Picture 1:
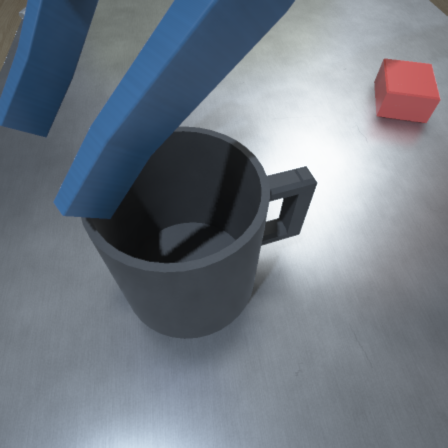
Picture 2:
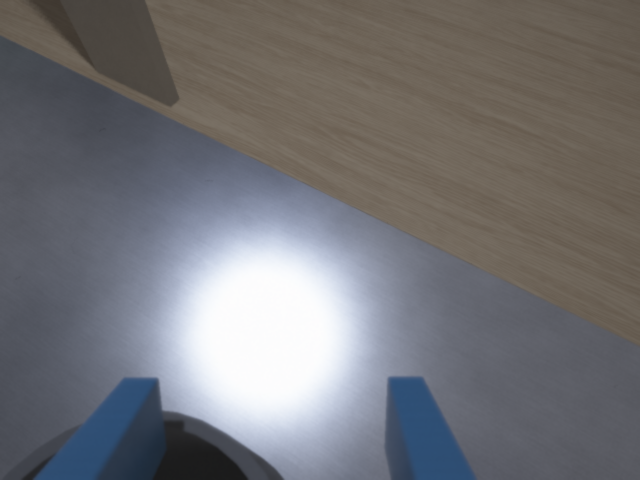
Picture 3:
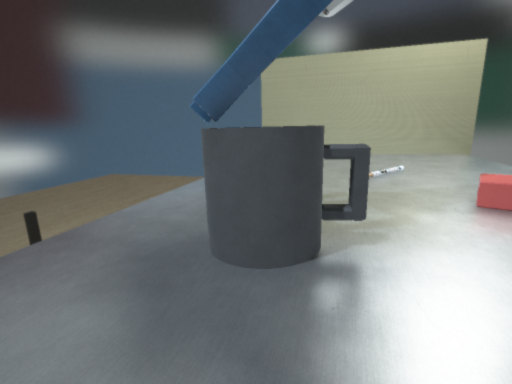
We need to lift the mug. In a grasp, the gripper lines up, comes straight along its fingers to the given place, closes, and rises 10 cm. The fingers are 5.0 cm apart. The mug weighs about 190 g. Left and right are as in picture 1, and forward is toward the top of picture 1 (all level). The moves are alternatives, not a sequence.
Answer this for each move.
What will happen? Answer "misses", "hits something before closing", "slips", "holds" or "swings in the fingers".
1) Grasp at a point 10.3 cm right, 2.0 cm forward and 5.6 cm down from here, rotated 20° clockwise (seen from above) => holds
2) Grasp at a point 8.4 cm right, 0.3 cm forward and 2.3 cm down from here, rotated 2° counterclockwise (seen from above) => hits something before closing
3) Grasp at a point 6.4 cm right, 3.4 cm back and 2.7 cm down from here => holds
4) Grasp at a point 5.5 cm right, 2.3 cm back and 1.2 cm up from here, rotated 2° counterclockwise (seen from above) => misses
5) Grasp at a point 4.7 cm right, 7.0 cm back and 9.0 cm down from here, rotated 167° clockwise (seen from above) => hits something before closing
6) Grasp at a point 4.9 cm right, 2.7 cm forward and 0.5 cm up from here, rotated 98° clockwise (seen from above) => misses
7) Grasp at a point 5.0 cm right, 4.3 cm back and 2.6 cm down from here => holds
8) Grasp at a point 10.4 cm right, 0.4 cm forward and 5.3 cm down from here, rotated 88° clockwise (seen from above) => hits something before closing
